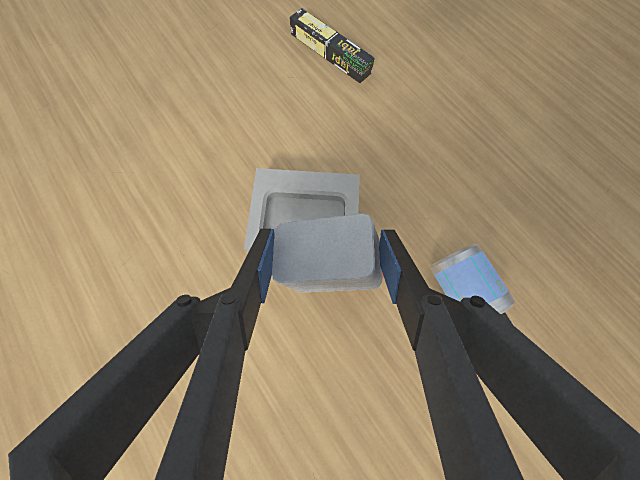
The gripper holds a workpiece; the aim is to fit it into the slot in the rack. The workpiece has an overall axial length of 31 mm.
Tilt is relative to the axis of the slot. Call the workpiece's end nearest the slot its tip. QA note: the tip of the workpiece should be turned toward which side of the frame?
Left
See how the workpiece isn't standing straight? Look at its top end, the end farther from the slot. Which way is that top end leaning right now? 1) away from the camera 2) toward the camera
1
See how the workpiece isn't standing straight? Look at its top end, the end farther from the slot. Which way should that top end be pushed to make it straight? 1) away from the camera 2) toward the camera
2
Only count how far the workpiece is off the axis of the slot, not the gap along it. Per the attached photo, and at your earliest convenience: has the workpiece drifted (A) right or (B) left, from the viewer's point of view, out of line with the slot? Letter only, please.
A
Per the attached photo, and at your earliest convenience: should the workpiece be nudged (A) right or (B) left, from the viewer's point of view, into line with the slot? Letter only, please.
B
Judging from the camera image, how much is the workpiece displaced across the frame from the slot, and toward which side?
20 mm toward the right
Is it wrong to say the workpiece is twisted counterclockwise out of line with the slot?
No
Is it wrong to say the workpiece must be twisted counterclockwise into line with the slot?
Yes
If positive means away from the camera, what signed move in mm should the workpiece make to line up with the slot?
+35 mm
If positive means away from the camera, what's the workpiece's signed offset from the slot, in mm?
-35 mm
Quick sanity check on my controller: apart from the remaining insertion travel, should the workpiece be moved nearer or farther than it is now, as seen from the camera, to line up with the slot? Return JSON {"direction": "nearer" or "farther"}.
{"direction": "farther"}
